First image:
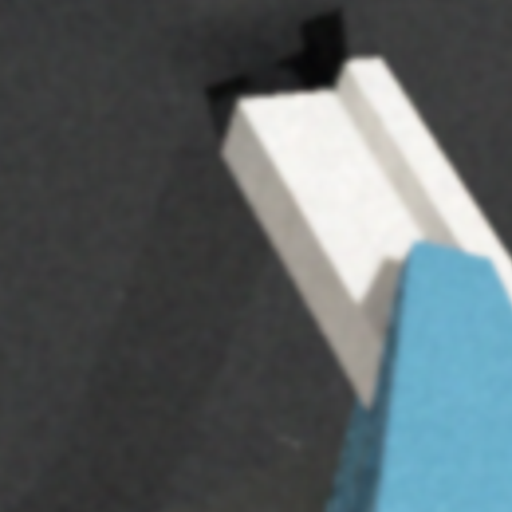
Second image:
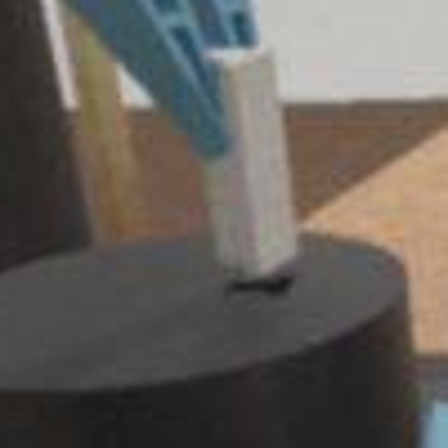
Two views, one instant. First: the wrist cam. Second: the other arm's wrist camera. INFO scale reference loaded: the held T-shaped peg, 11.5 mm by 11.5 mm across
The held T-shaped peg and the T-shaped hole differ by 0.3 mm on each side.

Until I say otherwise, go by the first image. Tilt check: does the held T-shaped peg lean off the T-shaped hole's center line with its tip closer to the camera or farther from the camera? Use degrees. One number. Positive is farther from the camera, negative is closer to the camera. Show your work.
If it were straight, the held T-shaped peg would be seen about 47° from end-on
It's seen about 52° from end-on
Its rear end leans 52 - 47 = 5° farther from the camera, so its tip points closer to the camera
Answer: -5

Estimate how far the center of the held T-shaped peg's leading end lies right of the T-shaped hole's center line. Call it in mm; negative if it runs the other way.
-0.2

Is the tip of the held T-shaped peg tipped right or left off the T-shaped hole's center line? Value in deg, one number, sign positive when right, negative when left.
-1

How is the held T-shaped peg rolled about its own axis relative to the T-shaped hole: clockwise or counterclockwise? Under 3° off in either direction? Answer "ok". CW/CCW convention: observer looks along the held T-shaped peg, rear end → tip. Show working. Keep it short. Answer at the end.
Across its tip, its midline runs from (230, 127) to (359, 114)
Matched to the T-shaped hole, that would run from (229, 147) to (362, 93)
So it's rolled about 23° clockwise
Answer: Clockwise

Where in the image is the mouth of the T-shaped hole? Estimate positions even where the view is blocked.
(280, 88)

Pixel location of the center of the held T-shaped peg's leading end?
(296, 120)

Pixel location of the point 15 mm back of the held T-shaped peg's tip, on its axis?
(378, 257)

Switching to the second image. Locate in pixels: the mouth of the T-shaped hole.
(258, 285)

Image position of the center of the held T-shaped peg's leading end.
(253, 260)

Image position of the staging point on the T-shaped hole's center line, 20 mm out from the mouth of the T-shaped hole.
(241, 173)

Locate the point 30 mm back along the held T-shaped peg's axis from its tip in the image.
(230, 89)

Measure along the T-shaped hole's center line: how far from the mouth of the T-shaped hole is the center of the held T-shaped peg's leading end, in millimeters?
4.6 mm

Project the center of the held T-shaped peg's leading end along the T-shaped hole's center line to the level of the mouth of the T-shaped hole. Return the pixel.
(257, 284)

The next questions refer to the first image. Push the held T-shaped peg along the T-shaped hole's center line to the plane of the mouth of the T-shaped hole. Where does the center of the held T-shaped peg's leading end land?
(275, 83)
